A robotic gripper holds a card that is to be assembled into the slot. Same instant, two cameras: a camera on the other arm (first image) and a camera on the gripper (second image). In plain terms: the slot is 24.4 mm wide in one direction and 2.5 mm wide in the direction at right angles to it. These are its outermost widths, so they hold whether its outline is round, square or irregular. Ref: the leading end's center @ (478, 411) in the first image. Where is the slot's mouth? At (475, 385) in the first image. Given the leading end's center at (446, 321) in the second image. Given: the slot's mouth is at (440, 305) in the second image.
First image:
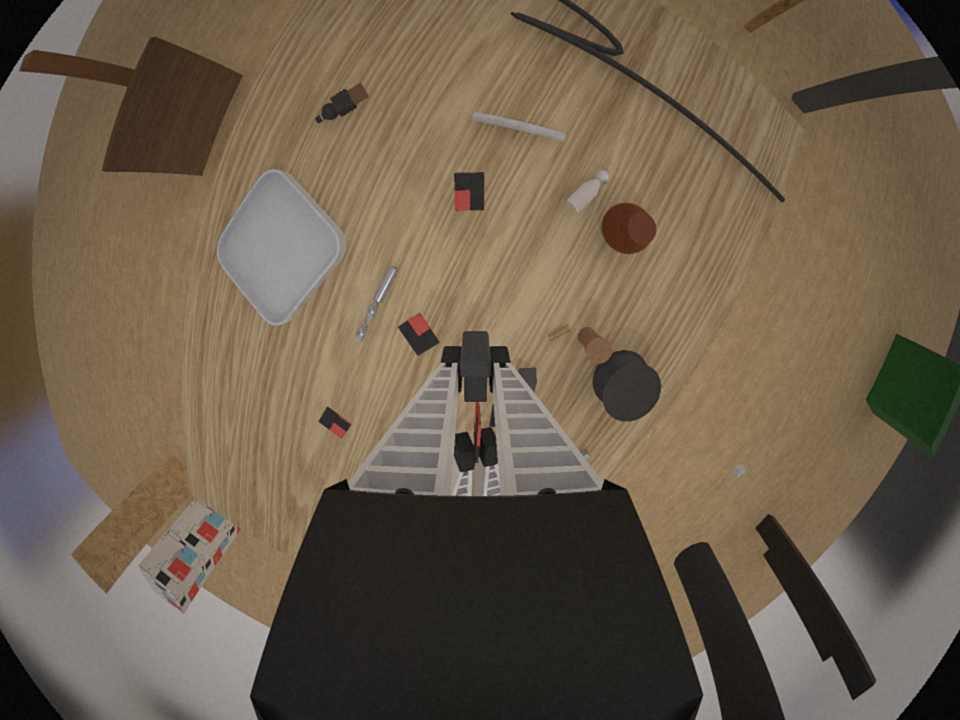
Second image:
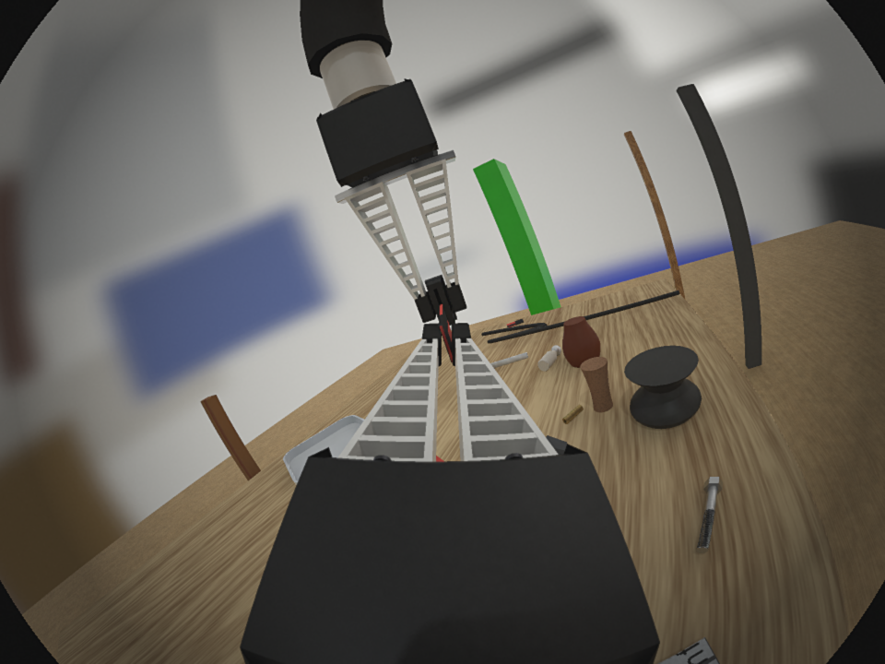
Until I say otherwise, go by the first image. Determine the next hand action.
Tilt the card's tail end 3 degrees right and 8 degrees toward the camera, pivoting on its leading end. Turn it 2 degrees counterclockwise, as seen from its tail end. Move the card 1.5 mm left and 7.0 mm toward the camera. Then slide it straight in.

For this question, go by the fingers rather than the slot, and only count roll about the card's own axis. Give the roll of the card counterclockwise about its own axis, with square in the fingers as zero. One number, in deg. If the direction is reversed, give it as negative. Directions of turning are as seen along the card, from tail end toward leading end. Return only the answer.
16

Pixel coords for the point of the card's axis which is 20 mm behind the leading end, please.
(476, 435)

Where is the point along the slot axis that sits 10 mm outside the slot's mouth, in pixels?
(475, 401)

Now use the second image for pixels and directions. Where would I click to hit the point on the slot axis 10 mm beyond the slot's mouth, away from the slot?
(440, 308)

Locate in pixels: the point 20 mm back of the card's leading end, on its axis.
(446, 335)

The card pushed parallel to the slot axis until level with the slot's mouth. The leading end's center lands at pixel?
(446, 313)

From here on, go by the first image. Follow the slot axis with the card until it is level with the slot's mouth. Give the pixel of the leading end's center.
(478, 378)

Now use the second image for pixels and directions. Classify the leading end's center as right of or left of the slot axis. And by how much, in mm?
3.8 mm right

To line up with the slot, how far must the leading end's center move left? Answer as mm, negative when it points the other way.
3.8
